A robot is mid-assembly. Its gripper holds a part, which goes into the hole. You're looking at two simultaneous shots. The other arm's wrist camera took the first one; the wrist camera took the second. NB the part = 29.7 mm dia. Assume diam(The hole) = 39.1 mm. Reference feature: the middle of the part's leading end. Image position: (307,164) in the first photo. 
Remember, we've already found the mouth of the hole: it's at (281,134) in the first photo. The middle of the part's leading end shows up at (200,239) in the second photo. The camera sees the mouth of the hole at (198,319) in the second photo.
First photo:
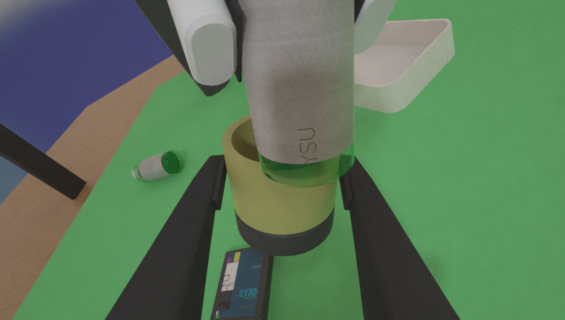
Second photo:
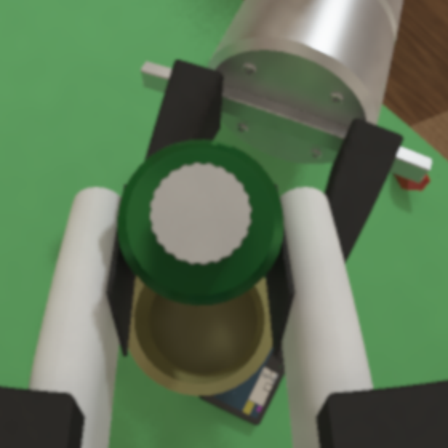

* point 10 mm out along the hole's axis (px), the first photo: (280,111)
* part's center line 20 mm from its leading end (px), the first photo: (301,105)
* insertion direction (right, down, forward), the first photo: [0.04, 0.81, 0.58]
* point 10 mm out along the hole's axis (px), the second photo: (197,319)
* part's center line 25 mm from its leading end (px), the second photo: (200,233)
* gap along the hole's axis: 1.8 mm
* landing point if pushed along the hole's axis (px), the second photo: (200,240)
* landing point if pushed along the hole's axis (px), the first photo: (306,168)

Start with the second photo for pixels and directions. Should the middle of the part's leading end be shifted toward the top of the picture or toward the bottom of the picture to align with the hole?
down

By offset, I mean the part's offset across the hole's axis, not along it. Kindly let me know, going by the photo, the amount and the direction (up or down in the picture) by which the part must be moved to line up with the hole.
Down, 23.9 mm

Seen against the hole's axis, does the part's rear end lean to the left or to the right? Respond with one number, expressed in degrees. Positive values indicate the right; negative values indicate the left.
3

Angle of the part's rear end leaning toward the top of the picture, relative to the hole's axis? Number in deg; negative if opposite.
-7
